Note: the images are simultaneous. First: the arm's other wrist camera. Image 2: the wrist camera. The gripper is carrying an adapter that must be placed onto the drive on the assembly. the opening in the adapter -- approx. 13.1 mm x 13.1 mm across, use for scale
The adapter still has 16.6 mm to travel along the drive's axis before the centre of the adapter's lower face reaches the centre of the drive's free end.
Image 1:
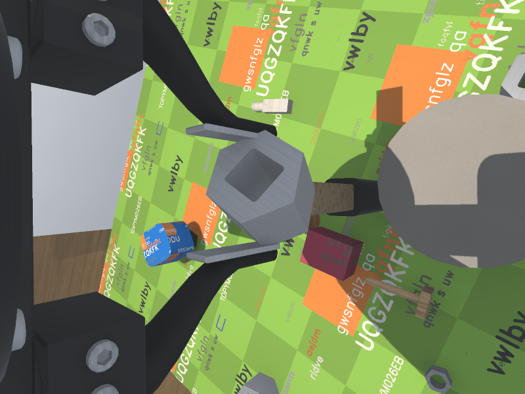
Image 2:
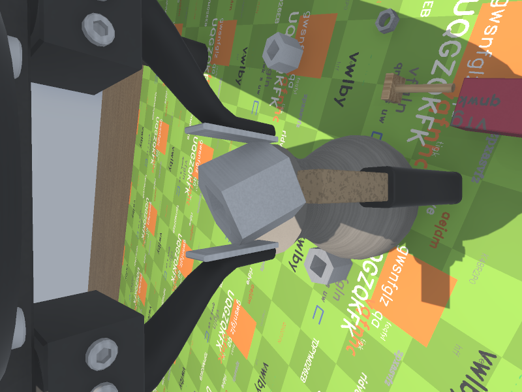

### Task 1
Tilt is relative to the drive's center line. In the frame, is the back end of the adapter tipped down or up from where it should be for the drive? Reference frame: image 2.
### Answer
down

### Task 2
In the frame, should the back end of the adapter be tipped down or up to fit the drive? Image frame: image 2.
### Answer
up
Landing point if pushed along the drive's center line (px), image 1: x=296, y=205
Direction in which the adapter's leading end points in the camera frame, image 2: [0.83, -0.44, 0.34]
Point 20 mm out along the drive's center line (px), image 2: x=268, y=186
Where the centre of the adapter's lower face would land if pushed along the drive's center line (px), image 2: x=311, y=179
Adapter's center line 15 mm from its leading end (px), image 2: x=241, y=197
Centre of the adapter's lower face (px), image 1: x=274, y=207
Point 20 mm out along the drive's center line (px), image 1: x=271, y=199

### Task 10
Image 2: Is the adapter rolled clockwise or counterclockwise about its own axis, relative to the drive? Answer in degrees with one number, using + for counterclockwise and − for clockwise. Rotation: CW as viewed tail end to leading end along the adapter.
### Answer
-31

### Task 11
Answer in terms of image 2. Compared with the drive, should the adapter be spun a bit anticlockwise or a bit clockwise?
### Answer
anticlockwise

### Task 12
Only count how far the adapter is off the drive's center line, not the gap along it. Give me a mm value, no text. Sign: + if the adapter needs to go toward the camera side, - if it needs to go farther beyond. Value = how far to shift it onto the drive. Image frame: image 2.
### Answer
-1.1
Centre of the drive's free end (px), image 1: x=299, y=198
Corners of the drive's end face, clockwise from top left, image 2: x=297, y=170, x=322, y=168, x=322, y=203, x=297, y=203
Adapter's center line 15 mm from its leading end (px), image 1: x=262, y=187

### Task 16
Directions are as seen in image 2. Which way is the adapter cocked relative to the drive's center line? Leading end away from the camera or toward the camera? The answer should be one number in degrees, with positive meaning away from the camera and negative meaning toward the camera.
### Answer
-15

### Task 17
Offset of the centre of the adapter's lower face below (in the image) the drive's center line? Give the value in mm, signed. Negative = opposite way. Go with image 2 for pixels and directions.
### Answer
-2.7
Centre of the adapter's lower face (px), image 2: x=278, y=178
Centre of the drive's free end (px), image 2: x=309, y=186
